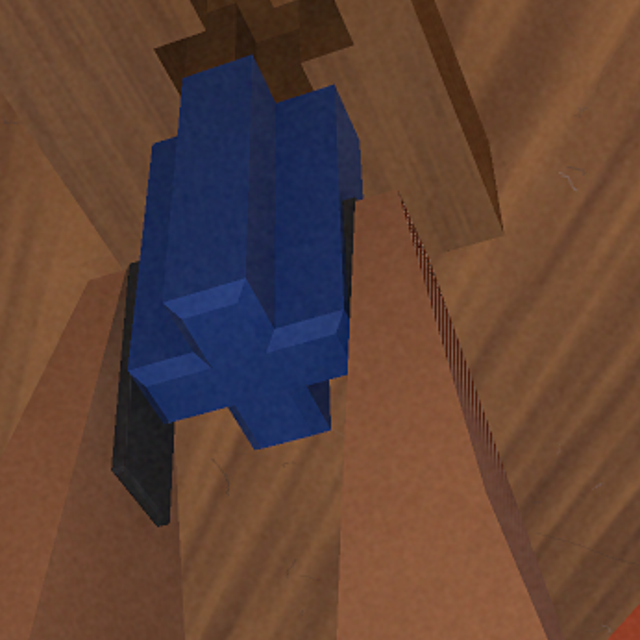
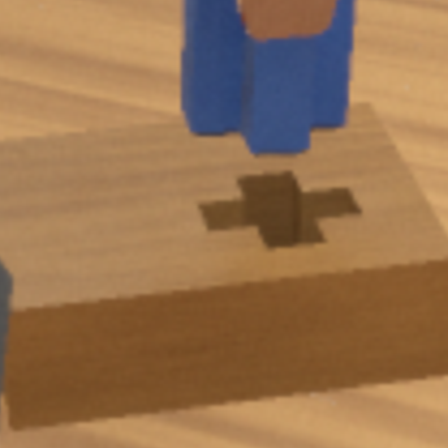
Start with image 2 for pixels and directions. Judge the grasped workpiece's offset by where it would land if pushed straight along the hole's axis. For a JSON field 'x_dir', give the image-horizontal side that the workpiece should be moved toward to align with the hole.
right
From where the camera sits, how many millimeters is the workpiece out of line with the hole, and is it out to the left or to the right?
2 mm, to the left
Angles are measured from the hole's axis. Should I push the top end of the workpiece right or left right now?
Left
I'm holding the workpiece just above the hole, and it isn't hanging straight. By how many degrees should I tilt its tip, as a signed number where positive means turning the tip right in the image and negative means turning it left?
4°
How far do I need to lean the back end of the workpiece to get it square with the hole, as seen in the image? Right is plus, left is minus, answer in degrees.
-4°
